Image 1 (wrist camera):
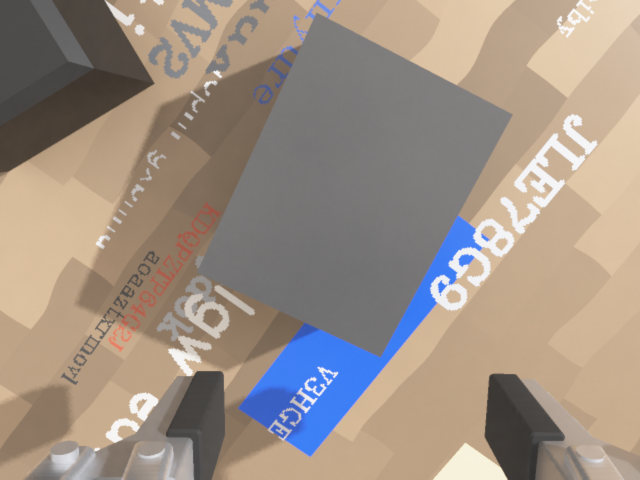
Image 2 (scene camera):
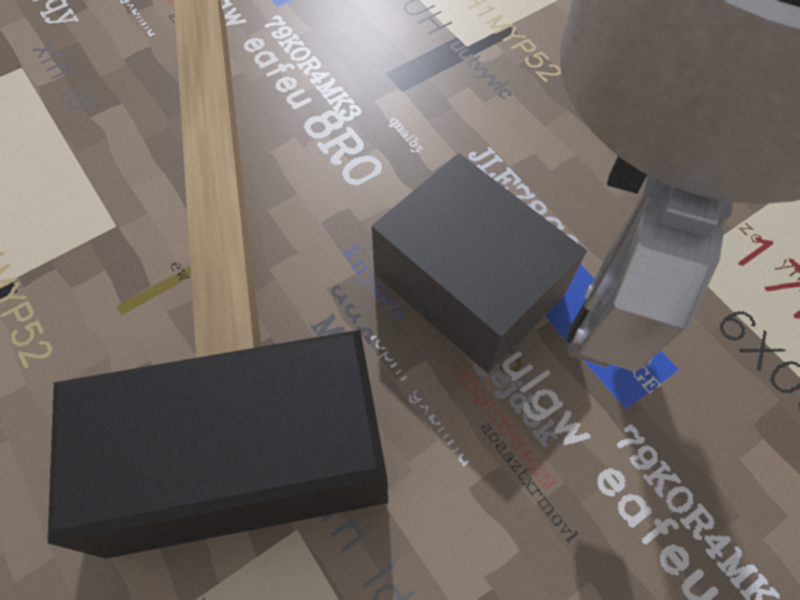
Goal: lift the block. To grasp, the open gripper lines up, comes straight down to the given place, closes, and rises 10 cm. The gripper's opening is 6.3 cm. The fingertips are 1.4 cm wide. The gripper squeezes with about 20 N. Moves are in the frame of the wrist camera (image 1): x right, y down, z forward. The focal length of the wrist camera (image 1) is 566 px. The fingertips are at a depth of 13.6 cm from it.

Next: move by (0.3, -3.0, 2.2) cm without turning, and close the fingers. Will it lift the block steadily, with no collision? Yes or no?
No

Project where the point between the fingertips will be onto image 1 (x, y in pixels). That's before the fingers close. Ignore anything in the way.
(360, 274)

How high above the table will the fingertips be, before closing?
2.1 cm
